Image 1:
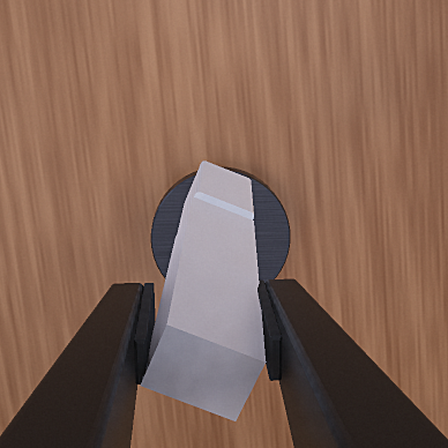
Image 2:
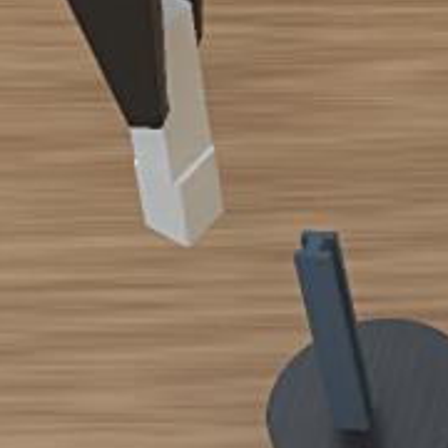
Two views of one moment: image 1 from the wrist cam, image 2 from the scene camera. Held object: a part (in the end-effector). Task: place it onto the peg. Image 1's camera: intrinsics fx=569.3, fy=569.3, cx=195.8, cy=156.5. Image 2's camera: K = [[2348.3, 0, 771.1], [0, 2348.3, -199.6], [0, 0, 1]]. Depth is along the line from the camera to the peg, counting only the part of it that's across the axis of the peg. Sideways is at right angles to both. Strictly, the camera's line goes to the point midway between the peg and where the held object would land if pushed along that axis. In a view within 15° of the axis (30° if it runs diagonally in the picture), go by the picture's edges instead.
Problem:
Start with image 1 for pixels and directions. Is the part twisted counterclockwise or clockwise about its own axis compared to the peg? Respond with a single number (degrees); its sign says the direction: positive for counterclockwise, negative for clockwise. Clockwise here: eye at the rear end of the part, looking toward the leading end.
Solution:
-23
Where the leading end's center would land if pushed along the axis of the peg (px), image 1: [216, 188]
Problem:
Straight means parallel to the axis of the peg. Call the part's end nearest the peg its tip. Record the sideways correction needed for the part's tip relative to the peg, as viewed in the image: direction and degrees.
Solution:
Left, 5°
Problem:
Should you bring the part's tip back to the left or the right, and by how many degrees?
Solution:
The left, 5°
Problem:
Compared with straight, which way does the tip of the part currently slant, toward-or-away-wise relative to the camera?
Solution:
Toward the camera
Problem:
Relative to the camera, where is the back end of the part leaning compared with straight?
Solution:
Away from the camera
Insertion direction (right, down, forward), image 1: [-0.01, -0.17, 0.99]
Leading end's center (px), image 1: [217, 192]
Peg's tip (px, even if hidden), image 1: [211, 303]
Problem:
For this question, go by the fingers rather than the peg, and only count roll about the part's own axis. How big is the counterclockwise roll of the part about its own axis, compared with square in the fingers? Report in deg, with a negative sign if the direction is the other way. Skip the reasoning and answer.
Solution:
-23
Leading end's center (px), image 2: [184, 217]
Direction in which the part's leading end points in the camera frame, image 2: [-0.06, 0.74, 0.67]
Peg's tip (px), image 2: [314, 242]
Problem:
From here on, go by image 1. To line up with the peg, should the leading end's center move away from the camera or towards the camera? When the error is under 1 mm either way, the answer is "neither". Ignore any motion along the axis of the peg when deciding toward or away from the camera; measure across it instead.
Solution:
Away
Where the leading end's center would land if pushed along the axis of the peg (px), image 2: [188, 230]
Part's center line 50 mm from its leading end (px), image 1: [209, 283]
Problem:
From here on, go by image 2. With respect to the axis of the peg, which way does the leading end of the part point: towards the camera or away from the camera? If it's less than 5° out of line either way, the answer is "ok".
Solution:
Away
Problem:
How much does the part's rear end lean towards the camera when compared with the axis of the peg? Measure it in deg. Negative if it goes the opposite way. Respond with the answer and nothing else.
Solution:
7
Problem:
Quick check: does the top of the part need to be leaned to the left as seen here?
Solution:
Yes.
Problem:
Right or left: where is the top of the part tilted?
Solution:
right
